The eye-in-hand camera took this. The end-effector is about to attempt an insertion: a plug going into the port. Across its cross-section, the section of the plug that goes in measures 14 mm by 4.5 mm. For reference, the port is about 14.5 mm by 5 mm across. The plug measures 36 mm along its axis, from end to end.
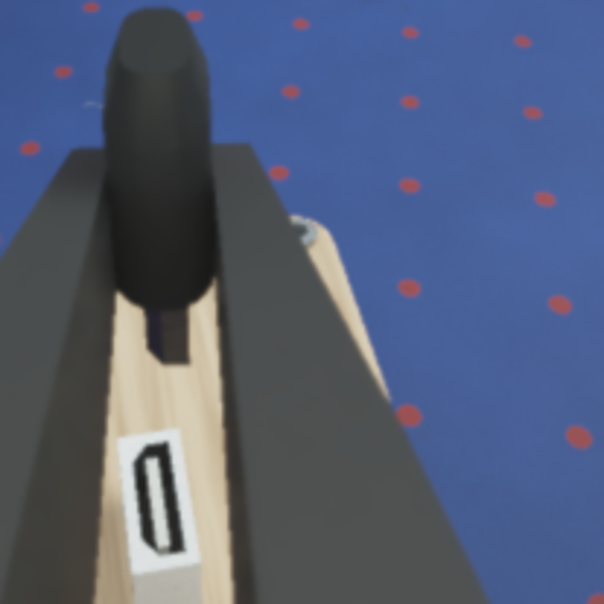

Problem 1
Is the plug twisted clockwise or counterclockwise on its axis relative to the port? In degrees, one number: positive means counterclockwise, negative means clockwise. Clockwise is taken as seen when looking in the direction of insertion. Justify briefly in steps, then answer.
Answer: Across its tip, its midline runs from [146, 312] to [189, 311]
Matched to the port, that would run from [146, 314] to [189, 308]
So it's rolled about 8° clockwise
So: -8
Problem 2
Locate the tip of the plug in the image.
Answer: [168, 311]
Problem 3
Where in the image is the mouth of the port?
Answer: [156, 497]
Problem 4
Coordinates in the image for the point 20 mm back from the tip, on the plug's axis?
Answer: [160, 170]
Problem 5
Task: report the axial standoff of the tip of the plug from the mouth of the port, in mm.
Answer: 32.6
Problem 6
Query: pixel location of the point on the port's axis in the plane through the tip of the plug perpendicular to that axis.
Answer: [144, 313]
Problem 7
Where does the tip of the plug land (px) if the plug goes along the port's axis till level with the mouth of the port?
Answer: [177, 495]
